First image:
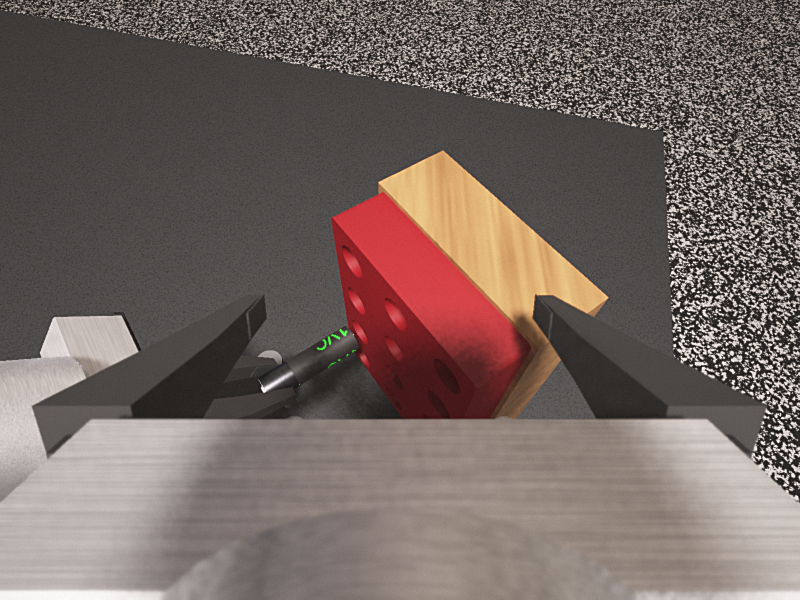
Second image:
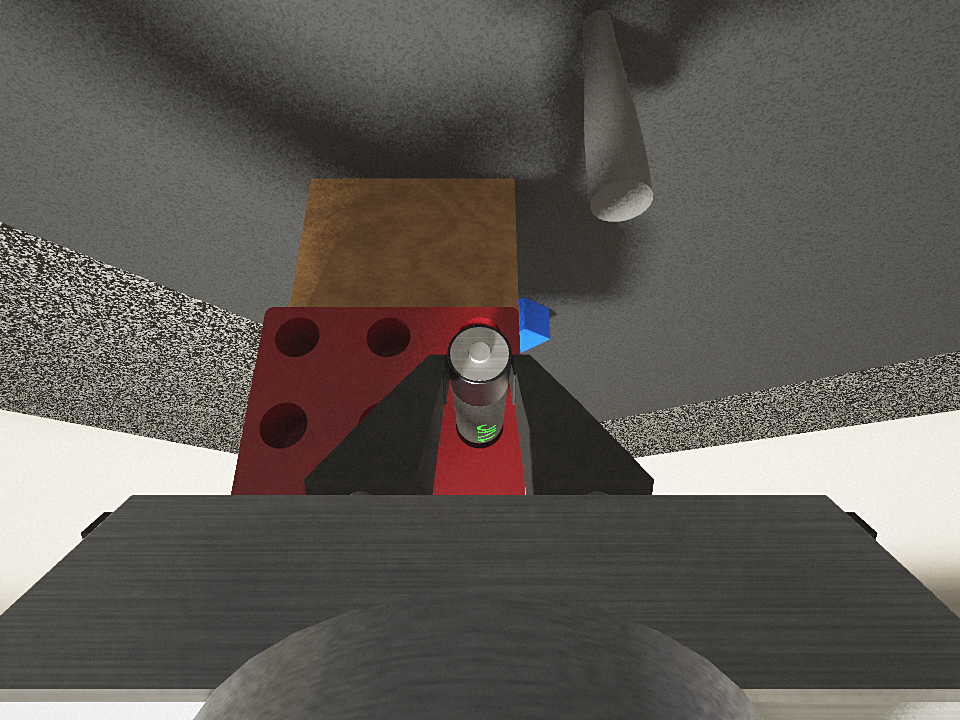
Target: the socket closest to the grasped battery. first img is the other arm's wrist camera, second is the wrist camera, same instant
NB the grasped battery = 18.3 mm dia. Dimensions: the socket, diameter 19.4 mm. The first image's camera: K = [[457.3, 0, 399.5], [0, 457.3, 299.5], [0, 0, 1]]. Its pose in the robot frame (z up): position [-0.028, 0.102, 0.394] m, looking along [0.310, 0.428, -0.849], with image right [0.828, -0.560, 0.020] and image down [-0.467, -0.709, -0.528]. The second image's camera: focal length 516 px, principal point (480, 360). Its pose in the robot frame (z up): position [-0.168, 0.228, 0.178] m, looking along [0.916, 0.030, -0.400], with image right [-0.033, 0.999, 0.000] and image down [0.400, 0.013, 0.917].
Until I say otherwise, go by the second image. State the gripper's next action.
It's lined up and straight, so push it straight in.
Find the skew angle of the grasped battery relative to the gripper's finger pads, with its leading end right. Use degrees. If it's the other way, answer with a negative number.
0
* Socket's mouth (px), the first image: (360, 332)
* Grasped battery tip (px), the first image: (352, 337)
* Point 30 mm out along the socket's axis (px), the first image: (321, 355)
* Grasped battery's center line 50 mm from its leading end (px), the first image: (286, 377)
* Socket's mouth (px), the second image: (479, 425)
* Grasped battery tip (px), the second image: (479, 420)
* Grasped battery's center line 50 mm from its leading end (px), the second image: (479, 373)
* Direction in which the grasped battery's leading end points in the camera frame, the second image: [0.00, 0.40, 0.92]
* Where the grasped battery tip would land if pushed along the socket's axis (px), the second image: (479, 425)
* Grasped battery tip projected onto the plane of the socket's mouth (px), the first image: (360, 332)
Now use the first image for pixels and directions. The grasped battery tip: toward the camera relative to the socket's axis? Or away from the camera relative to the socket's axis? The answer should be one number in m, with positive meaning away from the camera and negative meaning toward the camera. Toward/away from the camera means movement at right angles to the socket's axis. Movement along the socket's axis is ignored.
-0.0001
